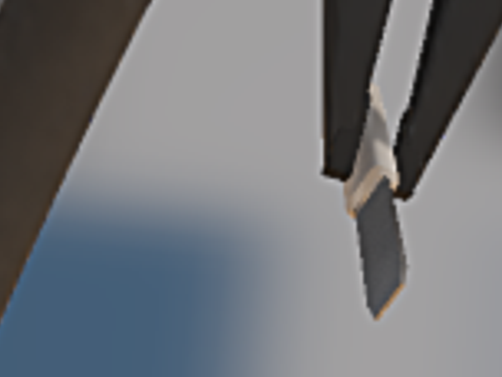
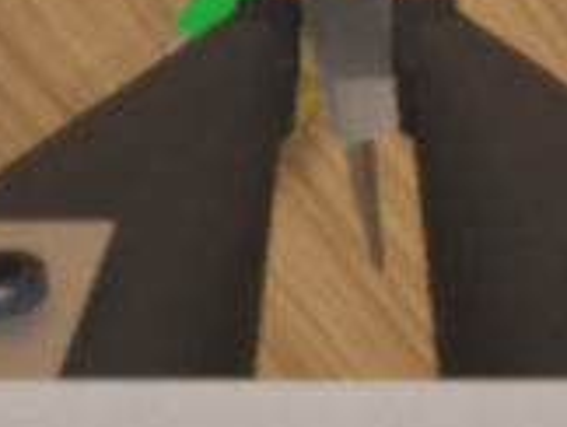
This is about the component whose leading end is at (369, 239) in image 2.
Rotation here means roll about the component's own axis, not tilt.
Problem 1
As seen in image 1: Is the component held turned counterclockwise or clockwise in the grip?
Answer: clockwise
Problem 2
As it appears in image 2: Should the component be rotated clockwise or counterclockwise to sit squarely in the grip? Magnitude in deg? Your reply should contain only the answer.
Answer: 15° clockwise
